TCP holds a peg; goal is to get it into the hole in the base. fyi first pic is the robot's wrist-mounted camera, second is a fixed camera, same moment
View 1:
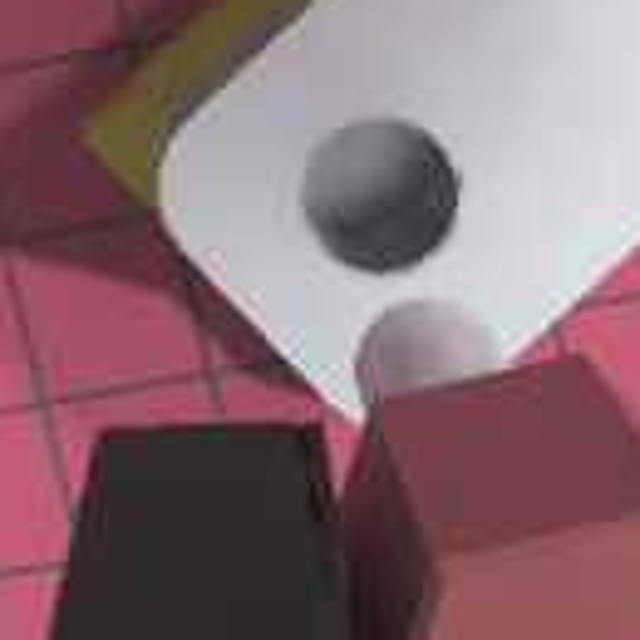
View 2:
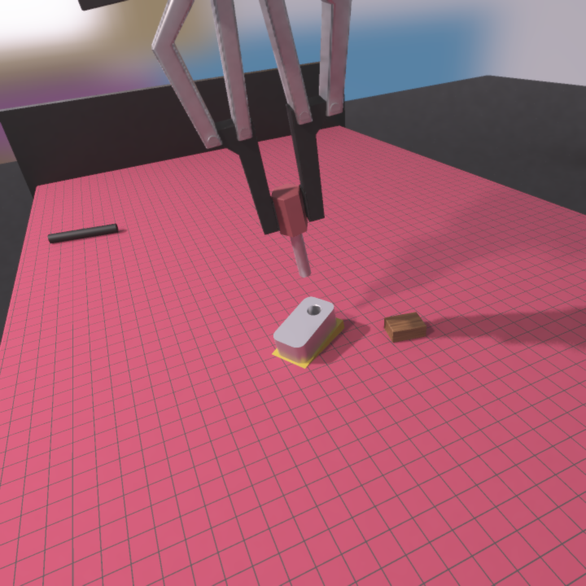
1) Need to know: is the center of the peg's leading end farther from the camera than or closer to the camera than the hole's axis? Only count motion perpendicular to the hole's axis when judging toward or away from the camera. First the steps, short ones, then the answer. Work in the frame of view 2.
Leading end at (305, 273), hole at (314, 310)
Gap along the axis ≈ 28.4 mm
Pushed straight in, it lands at (312, 306)
Its miss has a component of 3.5 px farther from the camera
Scale that way ≈ 1.04 px/mm
Offset = 3.5 / 1.04 = 3.4 mm
Answer: farther
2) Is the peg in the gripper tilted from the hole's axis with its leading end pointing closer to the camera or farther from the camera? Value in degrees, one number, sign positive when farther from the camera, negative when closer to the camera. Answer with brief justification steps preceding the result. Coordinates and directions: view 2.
If it were straight, the peg would be seen about 52° from end-on
It's seen about 51° from end-on
Its back end leans 52 - 51 = 1° closer to the camera, so its leading end points farther from the camera
Answer: +1
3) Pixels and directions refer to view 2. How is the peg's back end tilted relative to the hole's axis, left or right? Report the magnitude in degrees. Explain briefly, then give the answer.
Leading end at (305, 273)
50 mm back along its center line: (288, 203)
If it were straight, that would be at (289, 202)
The difference has a component of 1.4 px left
At about 1.85 px/mm, that's 1.4 / 1.85 = 0.8 mm
Its back end leans asin(0.8 / 50) = 1° that way, so its leading end points right
Answer: 1° left
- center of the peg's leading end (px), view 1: (427, 368)
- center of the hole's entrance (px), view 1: (380, 197)
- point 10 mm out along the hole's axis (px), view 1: (394, 230)
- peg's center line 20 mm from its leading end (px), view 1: (475, 468)
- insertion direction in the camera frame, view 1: [0.00, -0.18, 0.98]
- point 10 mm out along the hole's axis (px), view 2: (311, 298)
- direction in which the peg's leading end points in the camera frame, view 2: [0.20, 0.73, 0.65]
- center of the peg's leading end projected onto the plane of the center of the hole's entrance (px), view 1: (383, 254)
